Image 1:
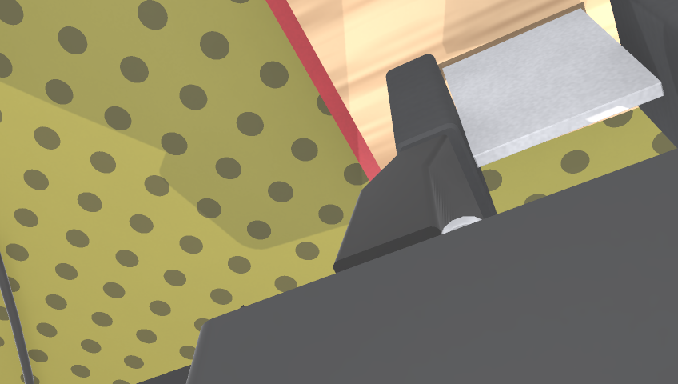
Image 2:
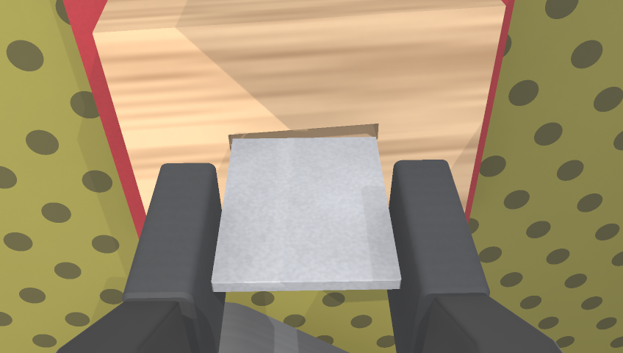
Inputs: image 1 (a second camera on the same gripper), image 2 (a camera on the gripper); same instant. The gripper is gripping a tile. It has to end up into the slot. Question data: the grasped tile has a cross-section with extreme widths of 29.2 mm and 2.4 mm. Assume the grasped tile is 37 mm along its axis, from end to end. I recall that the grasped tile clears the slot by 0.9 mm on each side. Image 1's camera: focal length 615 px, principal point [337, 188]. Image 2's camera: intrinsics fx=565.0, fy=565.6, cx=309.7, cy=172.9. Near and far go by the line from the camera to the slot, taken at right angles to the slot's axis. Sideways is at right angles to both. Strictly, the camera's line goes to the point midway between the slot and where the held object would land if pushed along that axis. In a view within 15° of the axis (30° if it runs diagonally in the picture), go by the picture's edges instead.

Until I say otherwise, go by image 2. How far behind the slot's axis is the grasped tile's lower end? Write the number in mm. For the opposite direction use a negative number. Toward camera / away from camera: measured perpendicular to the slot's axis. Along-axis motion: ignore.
0.3
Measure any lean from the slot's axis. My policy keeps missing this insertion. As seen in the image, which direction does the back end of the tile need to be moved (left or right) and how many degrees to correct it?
Right, 4 degrees
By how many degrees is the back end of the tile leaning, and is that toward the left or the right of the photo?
4°, toward the left.
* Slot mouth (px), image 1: [510, 43]
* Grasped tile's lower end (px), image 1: [511, 43]
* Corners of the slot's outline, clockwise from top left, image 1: [436, 64], [583, 1], [588, 20], [444, 81]
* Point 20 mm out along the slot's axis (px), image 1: [527, 84]
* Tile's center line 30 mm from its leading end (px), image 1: [552, 106]
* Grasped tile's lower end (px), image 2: [304, 142]
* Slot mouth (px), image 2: [304, 137]
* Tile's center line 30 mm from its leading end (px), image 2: [306, 250]
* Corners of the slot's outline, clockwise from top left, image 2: [227, 134], [378, 123], [377, 139], [230, 151]
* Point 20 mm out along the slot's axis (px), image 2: [313, 202]
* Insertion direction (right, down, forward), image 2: [-0.09, -0.63, 0.77]
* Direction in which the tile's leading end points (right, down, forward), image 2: [-0.02, -0.64, 0.77]
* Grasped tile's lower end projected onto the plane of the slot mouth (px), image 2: [304, 138]
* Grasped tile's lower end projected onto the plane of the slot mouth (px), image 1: [510, 41]
